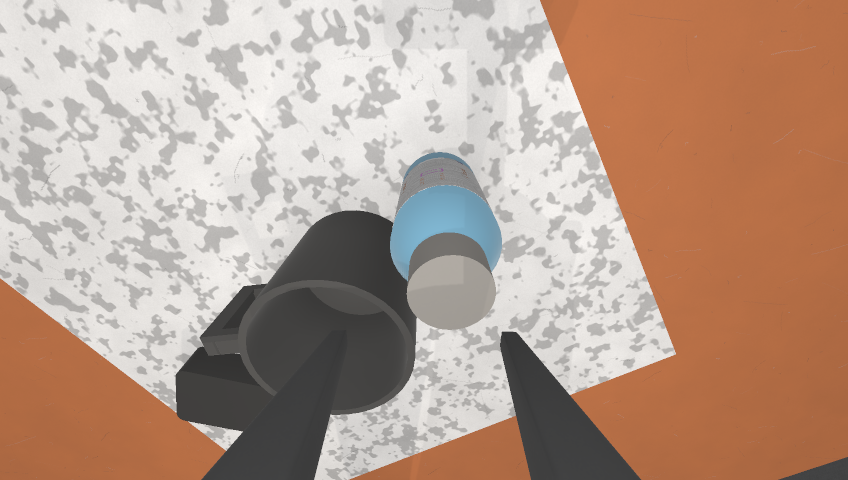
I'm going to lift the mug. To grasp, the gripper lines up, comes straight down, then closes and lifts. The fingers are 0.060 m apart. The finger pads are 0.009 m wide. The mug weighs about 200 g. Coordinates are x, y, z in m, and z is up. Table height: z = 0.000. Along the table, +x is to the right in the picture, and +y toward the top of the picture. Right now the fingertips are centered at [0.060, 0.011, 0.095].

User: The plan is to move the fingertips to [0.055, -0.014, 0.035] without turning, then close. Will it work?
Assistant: Yes

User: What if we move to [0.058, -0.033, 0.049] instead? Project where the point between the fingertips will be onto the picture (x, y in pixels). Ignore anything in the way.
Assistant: [420, 342]

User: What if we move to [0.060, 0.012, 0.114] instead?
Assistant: [423, 373]

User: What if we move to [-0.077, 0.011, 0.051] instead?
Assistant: [154, 277]

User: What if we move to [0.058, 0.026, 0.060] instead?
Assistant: [420, 260]

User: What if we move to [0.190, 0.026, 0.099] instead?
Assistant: [783, 313]

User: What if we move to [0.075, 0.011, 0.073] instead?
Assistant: [458, 304]

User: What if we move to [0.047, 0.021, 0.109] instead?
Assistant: [386, 340]

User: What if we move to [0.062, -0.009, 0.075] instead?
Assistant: [428, 341]
